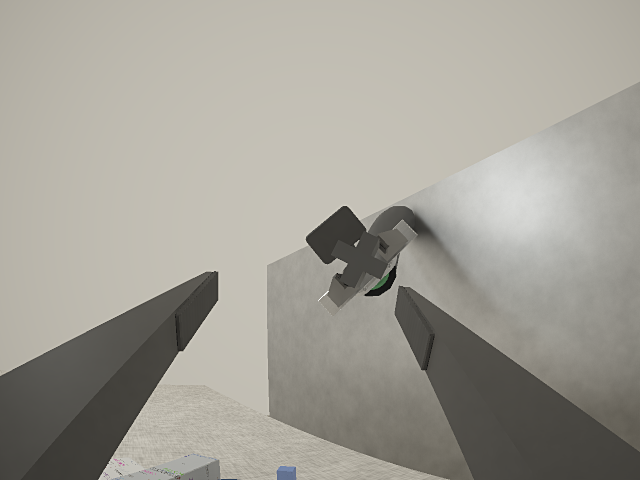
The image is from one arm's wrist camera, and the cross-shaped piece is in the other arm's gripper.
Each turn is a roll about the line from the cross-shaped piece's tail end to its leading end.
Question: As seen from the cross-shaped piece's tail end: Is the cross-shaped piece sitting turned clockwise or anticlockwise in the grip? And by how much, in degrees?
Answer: clockwise, 20°
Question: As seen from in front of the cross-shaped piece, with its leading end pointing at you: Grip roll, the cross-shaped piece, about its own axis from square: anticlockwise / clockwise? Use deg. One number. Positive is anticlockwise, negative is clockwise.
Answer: 20
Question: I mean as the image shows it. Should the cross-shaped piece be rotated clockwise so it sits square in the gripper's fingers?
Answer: yes
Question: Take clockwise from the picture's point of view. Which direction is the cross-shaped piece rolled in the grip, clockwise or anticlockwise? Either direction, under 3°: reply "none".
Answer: anticlockwise
